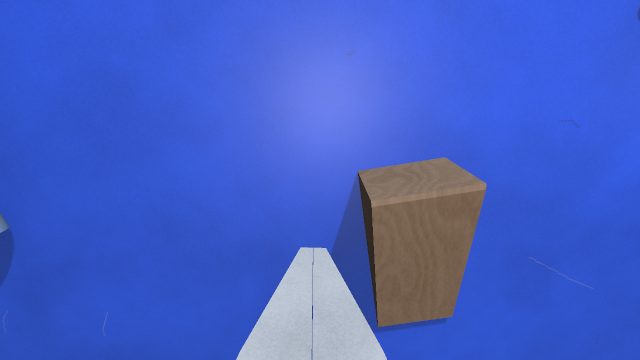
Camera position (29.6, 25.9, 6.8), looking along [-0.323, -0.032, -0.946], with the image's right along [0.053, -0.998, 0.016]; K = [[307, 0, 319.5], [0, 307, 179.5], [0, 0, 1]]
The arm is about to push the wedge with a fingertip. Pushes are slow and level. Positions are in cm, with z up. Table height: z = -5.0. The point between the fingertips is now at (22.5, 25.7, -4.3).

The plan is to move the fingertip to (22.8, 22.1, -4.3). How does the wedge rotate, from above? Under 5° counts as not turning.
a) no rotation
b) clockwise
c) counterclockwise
c

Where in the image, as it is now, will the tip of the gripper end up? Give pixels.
(398, 252)

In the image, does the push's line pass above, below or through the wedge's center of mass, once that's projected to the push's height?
Below it

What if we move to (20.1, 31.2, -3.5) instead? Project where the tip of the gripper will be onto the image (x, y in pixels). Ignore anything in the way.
(175, 312)
